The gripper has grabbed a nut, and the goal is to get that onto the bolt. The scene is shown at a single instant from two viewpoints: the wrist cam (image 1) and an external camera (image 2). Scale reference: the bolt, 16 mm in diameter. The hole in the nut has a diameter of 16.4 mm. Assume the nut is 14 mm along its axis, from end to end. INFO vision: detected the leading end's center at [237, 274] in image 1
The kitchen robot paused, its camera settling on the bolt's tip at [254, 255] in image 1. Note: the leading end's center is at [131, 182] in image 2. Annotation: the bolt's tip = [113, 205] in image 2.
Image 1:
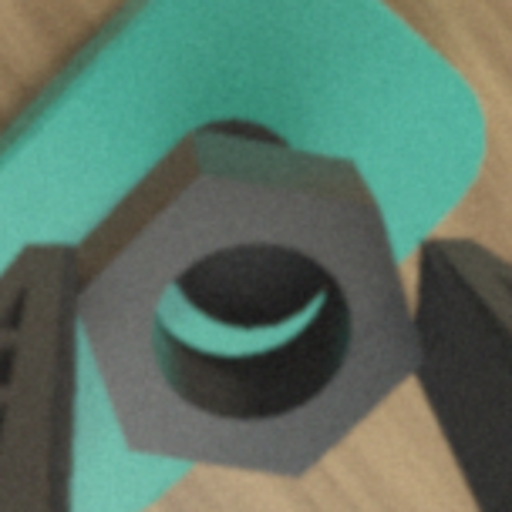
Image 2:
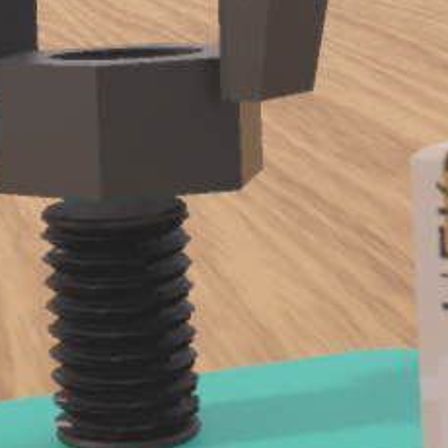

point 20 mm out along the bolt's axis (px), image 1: [280, 333]
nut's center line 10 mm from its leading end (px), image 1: [248, 317]
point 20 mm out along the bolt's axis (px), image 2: [100, 16]
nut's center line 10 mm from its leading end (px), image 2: [127, 87]
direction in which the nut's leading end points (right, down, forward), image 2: [0.05, 0.99, 0.11]
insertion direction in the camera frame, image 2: [0.07, 0.99, 0.15]
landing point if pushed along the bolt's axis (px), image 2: [132, 204]
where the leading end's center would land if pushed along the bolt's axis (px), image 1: [235, 266]
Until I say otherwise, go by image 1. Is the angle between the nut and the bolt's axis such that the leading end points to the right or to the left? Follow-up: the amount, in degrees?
right, 1 degree
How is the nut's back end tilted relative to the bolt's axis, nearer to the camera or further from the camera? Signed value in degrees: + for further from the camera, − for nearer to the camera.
3
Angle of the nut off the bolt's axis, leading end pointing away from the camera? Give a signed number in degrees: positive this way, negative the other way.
-3
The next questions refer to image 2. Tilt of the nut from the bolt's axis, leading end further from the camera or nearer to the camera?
nearer
